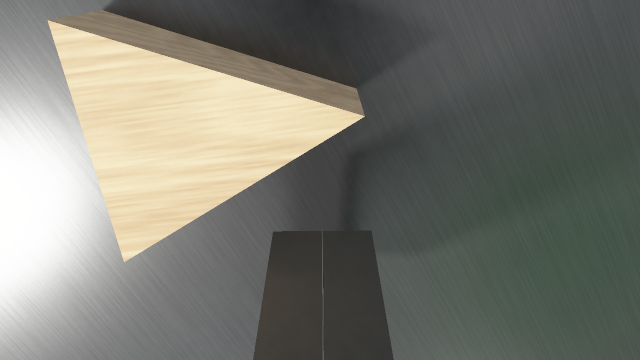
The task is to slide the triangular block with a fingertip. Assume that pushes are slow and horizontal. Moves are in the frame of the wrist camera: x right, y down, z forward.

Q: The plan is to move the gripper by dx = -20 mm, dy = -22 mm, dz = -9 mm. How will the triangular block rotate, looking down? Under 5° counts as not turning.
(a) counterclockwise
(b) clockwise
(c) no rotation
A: c

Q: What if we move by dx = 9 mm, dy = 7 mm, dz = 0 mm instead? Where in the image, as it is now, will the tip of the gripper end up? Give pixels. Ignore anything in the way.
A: (368, 318)
